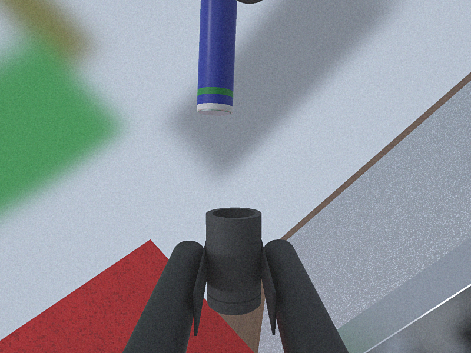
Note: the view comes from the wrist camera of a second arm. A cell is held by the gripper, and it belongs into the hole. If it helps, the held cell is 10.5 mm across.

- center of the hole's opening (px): (233, 212)
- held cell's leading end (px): (214, 113)
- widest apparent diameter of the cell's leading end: 35 px
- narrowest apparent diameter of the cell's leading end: 6 px
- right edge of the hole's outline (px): (255, 212)
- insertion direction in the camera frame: [0.01, 1.00, 0.09]
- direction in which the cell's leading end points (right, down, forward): [-0.04, 1.00, 0.04]
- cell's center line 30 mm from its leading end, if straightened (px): (213, 5)

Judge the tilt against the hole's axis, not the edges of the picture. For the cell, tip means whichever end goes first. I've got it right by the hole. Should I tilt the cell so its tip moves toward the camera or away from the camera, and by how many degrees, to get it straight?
Tip away from the camera, 3°

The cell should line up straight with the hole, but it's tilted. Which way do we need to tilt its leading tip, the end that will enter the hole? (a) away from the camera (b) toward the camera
a

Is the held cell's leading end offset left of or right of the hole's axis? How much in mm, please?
left, 5 mm

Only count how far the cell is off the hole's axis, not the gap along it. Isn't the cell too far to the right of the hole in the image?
No

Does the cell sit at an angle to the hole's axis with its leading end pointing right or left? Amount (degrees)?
left, 3°

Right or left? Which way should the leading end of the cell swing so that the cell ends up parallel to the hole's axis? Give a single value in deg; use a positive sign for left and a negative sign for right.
-3

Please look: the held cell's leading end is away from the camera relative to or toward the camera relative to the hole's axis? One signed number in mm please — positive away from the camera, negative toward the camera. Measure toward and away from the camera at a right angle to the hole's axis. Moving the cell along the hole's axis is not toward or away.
6

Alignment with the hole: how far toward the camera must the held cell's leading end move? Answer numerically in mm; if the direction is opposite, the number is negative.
6
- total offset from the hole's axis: 8 mm
